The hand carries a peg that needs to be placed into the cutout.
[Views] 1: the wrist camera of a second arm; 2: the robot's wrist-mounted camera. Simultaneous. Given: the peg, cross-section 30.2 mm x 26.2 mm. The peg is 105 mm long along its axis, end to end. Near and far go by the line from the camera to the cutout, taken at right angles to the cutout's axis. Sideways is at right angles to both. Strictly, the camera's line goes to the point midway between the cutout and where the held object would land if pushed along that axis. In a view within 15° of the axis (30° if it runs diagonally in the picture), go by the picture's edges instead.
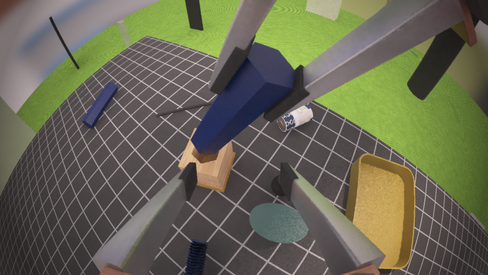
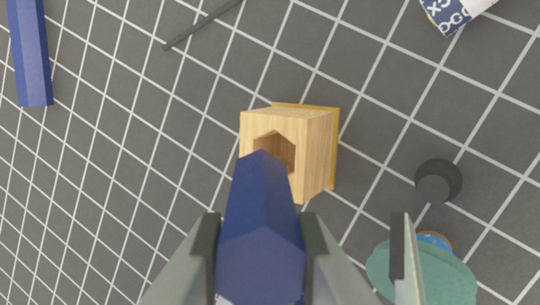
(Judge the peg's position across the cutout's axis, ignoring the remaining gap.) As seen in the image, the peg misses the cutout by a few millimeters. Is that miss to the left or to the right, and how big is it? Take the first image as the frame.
To the right, 3 mm
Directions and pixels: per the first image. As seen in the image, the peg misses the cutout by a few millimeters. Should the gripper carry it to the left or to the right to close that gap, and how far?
To the left, 3 mm
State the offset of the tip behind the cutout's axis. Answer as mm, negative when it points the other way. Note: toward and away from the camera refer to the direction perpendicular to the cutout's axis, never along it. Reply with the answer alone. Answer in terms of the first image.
-8
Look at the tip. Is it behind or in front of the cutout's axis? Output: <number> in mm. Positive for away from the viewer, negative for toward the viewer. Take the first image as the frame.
-8
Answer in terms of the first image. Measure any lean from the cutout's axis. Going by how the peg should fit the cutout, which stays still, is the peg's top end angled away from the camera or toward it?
The top end is angled 19 degrees toward the camera.
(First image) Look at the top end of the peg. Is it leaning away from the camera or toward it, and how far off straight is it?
Toward the camera, 19 degrees
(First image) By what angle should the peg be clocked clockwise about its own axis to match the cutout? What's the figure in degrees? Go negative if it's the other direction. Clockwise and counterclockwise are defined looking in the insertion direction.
-4
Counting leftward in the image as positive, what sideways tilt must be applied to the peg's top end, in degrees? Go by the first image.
23°
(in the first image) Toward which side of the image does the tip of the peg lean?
Left
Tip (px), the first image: (206, 140)
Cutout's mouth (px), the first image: (206, 150)
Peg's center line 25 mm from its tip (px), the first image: (215, 129)
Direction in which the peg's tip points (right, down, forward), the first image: [-0.46, 0.36, 0.81]
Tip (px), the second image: (259, 175)
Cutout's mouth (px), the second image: (272, 156)
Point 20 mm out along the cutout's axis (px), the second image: (256, 162)
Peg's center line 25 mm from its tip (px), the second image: (259, 189)
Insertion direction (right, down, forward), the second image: [0.47, -0.17, 0.87]
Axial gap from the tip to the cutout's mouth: 29 mm
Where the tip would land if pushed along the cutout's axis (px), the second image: (283, 164)
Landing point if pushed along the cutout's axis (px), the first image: (211, 154)
